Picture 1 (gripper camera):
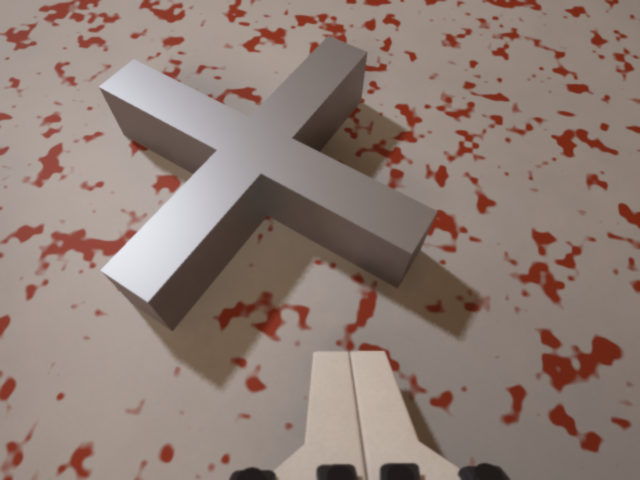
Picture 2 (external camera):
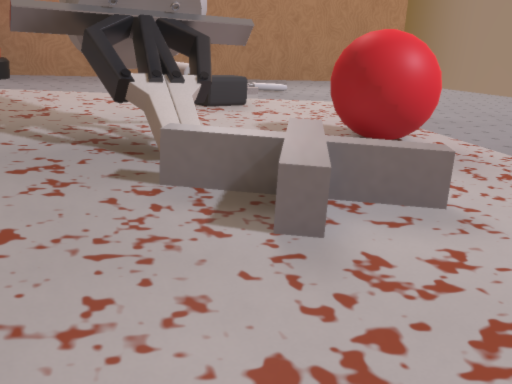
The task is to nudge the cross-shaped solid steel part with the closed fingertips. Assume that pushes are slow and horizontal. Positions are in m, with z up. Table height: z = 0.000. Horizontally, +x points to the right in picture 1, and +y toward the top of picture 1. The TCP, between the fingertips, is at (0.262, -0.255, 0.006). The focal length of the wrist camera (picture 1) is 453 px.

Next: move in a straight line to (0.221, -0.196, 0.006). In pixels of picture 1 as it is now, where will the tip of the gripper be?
(216, 185)

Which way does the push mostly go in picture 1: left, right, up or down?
up

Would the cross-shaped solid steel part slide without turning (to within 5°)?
No.

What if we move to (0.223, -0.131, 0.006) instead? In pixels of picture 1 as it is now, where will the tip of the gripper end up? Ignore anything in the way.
(238, 49)

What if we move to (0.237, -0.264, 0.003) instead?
(250, 407)
